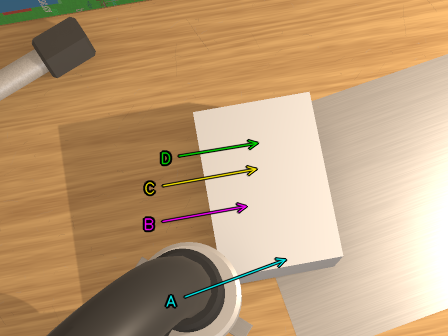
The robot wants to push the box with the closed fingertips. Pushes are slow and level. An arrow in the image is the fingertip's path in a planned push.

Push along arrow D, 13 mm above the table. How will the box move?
It slides, and turns clockwise by about 35° (seen from above).

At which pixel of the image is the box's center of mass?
(266, 192)

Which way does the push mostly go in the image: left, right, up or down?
right

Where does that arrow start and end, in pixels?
From (179, 156) to (256, 143)
